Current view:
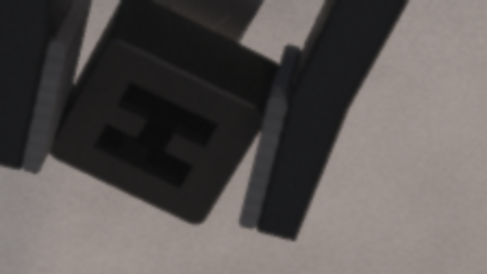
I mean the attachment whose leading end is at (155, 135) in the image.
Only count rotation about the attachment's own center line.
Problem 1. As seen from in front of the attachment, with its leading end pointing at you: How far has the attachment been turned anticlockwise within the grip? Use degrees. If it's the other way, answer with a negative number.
-14
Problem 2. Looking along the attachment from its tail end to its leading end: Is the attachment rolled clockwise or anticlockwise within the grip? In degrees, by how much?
anticlockwise, 14°
